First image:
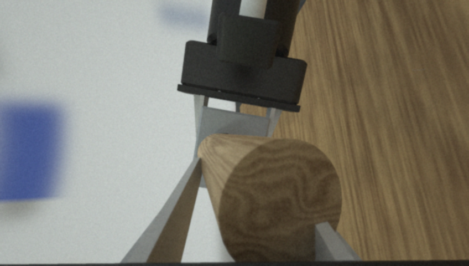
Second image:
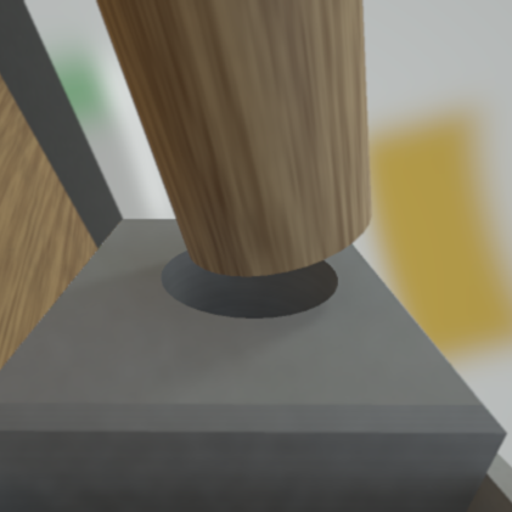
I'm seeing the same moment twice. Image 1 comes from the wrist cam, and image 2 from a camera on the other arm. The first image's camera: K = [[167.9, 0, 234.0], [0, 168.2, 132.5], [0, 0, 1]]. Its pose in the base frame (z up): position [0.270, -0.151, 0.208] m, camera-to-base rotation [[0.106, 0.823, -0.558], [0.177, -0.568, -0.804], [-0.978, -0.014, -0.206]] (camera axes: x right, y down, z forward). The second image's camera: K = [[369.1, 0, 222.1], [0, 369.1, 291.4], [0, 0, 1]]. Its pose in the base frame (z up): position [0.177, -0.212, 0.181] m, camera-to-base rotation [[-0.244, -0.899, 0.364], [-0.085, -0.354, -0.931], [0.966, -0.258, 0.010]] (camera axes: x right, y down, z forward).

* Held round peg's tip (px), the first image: (218, 153)
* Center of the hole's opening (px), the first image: (224, 152)
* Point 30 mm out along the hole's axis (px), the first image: (220, 160)
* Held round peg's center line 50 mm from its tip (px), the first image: (234, 166)
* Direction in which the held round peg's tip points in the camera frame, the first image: [-0.26, -0.01, 0.97]
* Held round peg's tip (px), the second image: (274, 223)
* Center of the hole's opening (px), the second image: (248, 271)
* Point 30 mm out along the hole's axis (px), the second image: (254, 87)
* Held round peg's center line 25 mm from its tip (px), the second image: (240, 60)
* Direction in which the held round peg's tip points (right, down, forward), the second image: [0.26, 0.79, 0.55]
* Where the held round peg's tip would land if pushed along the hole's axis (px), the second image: (271, 271)
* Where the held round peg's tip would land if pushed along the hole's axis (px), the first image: (219, 151)
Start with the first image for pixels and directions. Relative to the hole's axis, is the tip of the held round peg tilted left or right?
Left
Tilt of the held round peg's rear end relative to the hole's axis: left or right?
Right
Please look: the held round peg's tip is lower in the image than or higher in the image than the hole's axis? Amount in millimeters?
Higher, 0.8 mm
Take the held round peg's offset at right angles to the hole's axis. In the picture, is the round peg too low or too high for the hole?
It's too high in the picture.
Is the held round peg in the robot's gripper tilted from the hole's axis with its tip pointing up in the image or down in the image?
Down
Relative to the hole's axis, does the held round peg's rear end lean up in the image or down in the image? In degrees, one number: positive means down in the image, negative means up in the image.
-3
